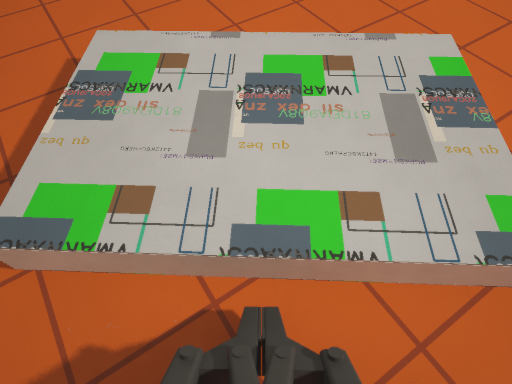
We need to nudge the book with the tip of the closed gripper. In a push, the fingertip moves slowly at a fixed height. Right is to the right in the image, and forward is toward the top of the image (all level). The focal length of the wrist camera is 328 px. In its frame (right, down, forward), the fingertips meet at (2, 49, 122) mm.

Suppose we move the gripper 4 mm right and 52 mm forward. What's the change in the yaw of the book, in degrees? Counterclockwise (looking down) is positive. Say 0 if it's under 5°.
0
